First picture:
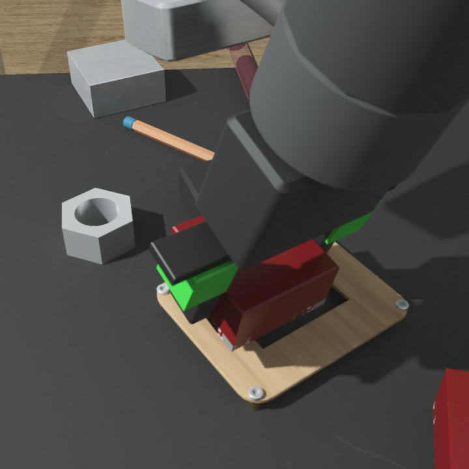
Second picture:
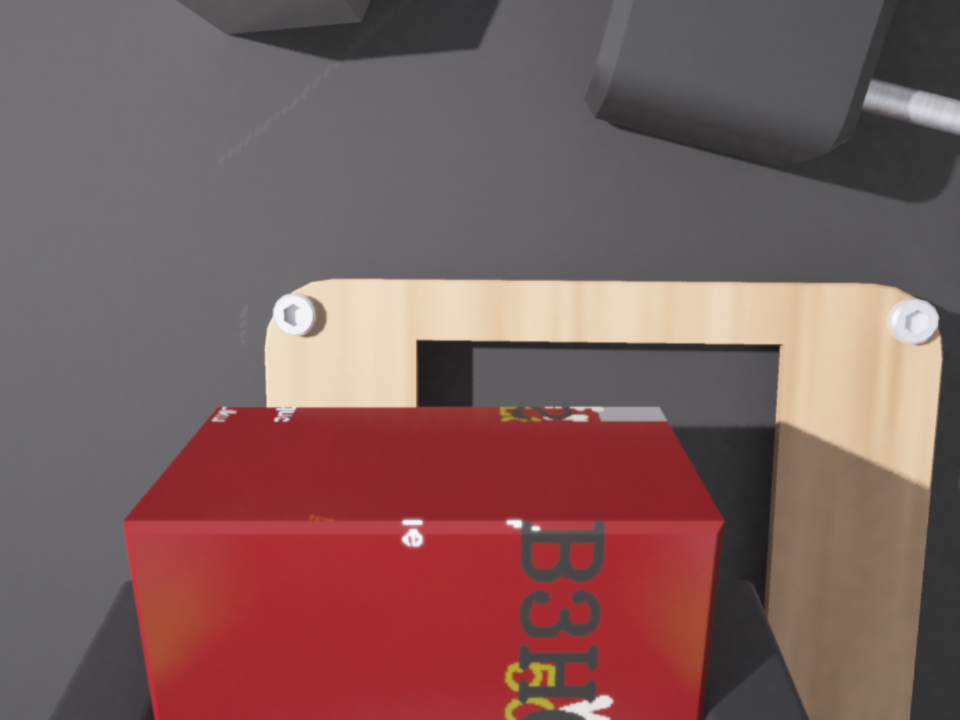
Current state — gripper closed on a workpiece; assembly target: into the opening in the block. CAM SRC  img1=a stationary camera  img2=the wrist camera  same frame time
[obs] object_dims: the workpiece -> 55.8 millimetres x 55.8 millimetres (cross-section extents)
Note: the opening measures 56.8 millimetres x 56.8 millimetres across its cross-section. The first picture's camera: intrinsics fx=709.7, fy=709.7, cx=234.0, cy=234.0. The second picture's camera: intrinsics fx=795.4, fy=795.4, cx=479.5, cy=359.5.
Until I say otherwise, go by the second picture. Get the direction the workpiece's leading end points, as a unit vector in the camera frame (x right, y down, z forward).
[0.00, -0.32, 0.95]
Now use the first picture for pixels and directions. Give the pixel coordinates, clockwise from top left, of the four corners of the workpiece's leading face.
(168, 267), (256, 230), (320, 304), (231, 350)
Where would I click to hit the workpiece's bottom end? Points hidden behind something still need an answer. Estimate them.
(244, 286)
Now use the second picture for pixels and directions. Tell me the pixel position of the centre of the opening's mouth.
(593, 517)
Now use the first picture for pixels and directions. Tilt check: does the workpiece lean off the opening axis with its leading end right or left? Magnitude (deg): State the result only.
left, 9°
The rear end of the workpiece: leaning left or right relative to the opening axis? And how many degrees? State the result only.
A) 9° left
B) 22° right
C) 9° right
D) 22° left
C
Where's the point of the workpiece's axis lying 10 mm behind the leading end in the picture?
(248, 273)
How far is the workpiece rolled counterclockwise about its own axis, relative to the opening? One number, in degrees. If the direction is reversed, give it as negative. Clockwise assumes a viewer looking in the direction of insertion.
0
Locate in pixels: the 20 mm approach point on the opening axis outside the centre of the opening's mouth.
(274, 262)
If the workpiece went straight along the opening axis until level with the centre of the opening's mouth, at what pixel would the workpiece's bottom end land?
(243, 312)
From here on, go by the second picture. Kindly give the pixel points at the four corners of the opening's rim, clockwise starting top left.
(415, 339), (784, 344), (763, 689), (417, 676)
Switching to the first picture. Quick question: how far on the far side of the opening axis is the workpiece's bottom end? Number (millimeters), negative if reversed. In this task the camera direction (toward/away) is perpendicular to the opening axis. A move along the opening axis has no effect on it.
-17.5
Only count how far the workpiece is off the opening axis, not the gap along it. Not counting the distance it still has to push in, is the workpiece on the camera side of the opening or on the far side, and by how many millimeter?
On the camera side, 17.5 mm.
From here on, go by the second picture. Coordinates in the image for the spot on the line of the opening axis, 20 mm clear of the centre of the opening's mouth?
(604, 568)
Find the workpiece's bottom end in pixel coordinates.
(442, 591)
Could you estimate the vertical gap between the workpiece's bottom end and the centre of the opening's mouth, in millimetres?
19.4 mm
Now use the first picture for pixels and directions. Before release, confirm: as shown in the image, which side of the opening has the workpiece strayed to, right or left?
Left
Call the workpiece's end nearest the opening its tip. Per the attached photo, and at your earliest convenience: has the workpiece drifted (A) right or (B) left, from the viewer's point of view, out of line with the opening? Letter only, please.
B
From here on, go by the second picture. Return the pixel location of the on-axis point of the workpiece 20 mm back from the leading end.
(434, 695)
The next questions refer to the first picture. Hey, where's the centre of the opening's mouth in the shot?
(272, 289)
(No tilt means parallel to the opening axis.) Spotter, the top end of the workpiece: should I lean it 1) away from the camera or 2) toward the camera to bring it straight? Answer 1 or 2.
1
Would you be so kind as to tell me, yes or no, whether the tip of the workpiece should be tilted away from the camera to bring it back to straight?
No
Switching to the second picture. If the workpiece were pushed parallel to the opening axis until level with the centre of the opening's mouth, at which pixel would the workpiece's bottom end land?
(454, 539)
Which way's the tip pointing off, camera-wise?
Toward the camera.
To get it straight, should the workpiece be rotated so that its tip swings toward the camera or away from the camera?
Away from the camera
